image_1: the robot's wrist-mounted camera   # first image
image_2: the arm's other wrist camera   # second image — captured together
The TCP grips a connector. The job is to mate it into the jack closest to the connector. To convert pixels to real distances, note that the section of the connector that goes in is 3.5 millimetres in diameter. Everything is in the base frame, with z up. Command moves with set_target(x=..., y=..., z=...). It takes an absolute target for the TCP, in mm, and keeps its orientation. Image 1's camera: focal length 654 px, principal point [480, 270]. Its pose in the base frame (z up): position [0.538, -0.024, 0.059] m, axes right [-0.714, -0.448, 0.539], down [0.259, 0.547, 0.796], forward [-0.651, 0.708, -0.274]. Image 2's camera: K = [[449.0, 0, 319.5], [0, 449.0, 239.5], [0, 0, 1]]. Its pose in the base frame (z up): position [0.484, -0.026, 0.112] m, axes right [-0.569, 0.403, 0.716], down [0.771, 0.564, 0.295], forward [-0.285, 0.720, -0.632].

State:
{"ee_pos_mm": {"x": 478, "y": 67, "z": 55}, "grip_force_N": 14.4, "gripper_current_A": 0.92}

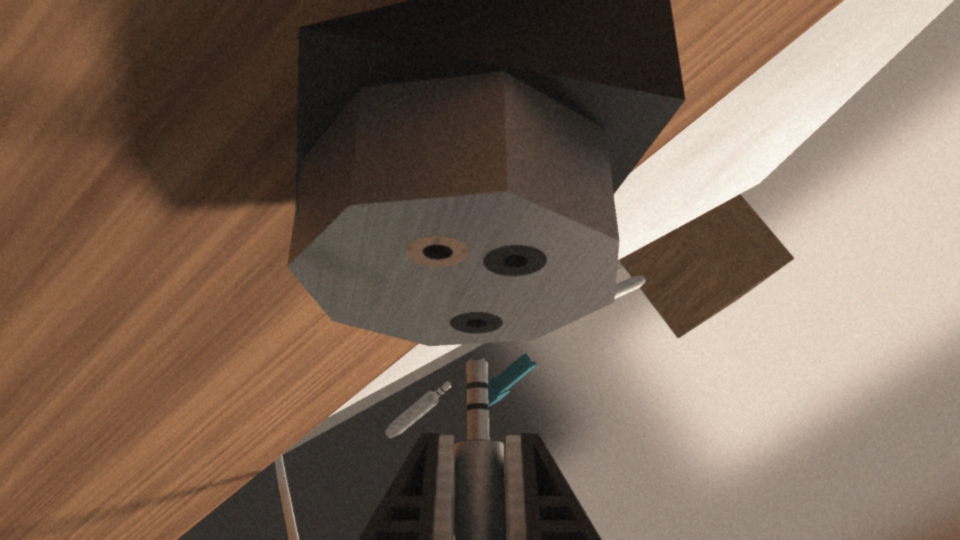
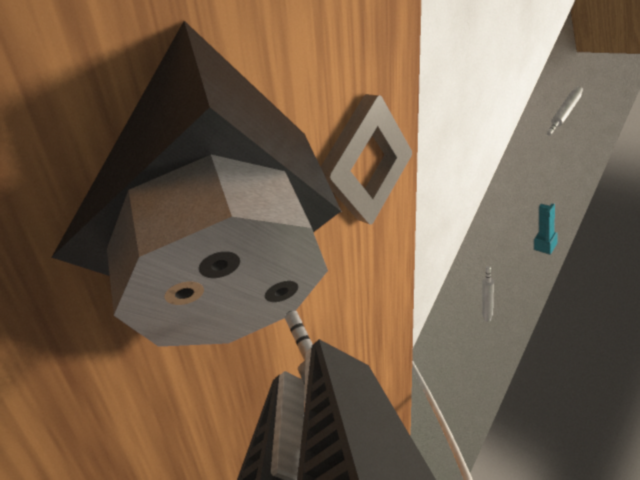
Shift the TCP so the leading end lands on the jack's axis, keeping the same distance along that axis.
set_target(x=478, y=67, z=55)

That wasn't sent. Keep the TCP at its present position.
set_target(x=478, y=67, z=55)
